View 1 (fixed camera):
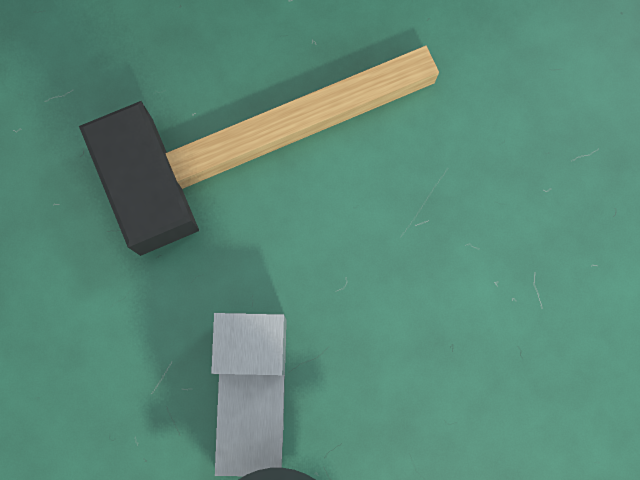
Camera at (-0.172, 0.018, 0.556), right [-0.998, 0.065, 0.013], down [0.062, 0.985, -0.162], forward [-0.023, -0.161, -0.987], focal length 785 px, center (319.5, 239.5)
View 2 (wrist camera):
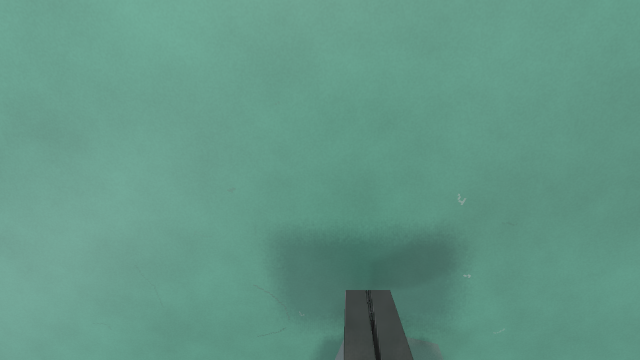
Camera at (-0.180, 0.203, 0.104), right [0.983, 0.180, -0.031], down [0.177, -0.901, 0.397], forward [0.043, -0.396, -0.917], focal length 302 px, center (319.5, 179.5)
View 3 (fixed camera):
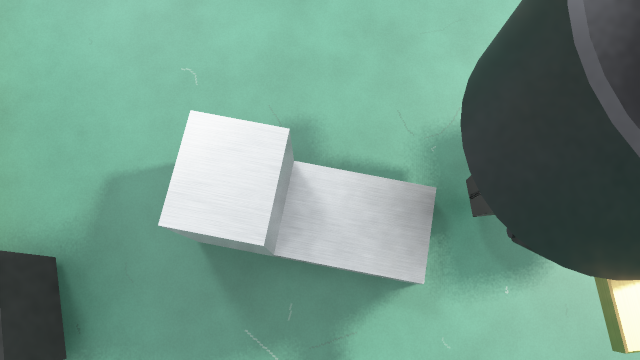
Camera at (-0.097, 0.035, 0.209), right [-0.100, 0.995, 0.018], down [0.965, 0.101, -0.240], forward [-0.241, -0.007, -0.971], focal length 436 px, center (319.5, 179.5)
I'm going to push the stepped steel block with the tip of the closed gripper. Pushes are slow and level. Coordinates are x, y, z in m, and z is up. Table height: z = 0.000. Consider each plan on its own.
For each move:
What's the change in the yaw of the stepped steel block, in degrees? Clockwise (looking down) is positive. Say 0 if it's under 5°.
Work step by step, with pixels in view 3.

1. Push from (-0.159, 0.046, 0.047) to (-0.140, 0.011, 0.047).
Center of mass: (275, 201)
Path: (356, 129) to (262, 167)
Looking along the push, its line passes 0.009 m right of the center of mass.
Pushing on the right turns it counterclockwise.
Answer: -18

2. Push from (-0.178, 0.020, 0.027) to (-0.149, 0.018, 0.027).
Center of mass: (275, 201)
Path: (297, 101) to (284, 161)
Looking along the push, its line passes 0.001 m left of the center of mass.
That leaves almost no lever to turn it.
Answer: 0
